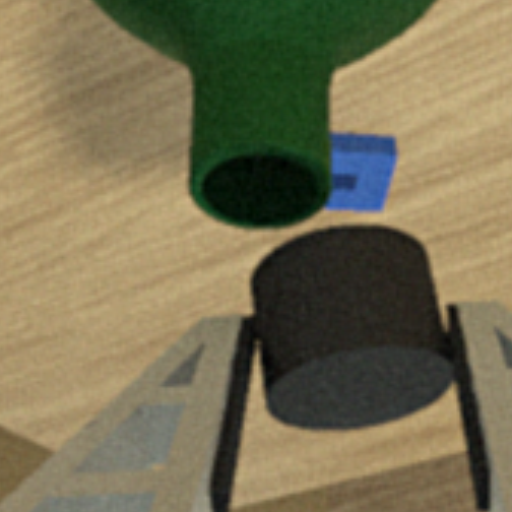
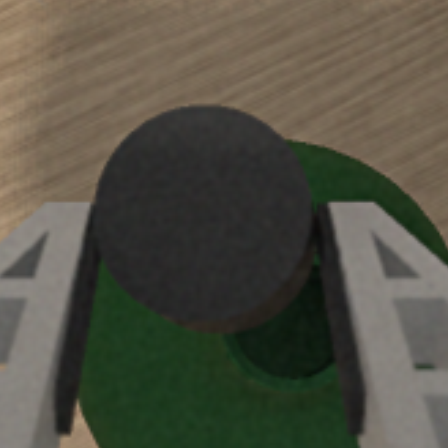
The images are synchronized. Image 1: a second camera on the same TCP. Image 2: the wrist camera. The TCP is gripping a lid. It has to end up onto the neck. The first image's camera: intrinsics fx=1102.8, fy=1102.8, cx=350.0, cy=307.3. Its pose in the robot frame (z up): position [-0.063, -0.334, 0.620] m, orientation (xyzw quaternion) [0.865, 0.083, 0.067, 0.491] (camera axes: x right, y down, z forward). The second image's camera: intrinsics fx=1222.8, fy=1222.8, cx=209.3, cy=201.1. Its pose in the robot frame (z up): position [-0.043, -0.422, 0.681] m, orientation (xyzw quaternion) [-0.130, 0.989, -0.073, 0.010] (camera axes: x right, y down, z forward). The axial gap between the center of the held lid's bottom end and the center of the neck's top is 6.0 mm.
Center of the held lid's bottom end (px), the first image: (339, 273)
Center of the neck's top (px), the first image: (260, 191)
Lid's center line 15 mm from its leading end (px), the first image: (360, 391)
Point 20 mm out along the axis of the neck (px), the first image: (259, 350)
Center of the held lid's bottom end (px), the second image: (219, 236)
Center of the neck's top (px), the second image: (292, 318)
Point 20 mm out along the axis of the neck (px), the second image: (306, 307)
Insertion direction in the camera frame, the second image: [0.00, 0.15, 0.99]
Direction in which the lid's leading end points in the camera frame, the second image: [0.12, 0.18, 0.98]
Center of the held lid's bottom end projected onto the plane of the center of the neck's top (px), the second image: (218, 242)
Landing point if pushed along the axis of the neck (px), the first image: (337, 230)

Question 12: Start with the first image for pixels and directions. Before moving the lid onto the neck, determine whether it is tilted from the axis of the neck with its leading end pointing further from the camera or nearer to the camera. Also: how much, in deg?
Nearer, 2°

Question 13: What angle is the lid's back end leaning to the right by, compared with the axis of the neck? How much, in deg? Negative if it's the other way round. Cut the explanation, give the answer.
7

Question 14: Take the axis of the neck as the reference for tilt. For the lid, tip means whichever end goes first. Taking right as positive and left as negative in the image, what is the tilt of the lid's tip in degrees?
-7°

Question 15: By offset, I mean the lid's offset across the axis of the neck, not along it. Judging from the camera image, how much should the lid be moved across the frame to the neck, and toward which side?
8.7 mm toward the left

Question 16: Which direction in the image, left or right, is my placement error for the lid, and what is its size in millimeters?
Right, 8.7 mm

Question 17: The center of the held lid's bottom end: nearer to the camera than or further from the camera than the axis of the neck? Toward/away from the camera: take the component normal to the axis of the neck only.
Further
